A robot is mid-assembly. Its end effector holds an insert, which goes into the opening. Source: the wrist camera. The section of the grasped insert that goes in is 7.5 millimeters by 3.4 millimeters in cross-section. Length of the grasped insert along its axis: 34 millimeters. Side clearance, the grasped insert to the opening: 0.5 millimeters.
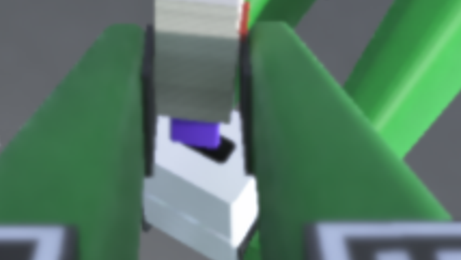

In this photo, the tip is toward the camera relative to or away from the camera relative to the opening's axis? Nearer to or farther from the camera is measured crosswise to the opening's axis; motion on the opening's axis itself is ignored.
toward

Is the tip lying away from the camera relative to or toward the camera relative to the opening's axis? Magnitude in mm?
toward, 3.1 mm

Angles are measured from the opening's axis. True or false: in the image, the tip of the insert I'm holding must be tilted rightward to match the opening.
True

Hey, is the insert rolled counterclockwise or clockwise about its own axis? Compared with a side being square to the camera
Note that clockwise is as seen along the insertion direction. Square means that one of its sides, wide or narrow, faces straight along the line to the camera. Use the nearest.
clockwise

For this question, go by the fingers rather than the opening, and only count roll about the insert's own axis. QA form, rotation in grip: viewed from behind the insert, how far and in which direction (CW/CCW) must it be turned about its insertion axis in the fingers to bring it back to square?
7° CCW

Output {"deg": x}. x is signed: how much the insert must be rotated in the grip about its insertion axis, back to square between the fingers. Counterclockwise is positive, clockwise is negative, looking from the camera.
{"deg": 7}

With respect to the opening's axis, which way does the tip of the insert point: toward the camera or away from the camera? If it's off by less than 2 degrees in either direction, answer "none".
toward

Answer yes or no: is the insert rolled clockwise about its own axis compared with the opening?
no

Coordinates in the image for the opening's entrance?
(207, 142)

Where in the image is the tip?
(194, 136)

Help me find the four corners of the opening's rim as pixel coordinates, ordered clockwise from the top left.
(191, 120), (237, 144), (222, 165), (177, 140)

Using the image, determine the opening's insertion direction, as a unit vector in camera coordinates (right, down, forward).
[0.06, 0.70, 0.72]

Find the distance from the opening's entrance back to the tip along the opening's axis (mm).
6.9 mm

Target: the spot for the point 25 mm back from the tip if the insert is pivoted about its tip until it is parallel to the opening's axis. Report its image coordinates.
(187, 35)

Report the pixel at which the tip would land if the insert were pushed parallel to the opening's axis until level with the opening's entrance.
(196, 160)

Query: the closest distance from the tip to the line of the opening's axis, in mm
3.7 mm

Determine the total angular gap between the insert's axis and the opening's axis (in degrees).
6 degrees
